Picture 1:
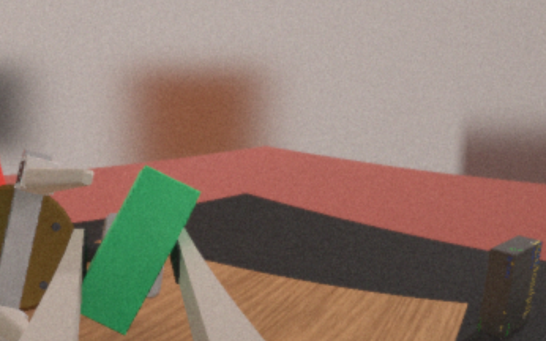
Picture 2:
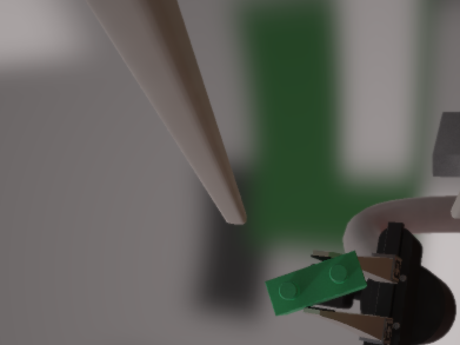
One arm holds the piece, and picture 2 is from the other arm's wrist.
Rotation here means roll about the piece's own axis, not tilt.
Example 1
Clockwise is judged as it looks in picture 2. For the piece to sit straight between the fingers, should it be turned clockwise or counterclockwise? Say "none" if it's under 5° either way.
Clockwise
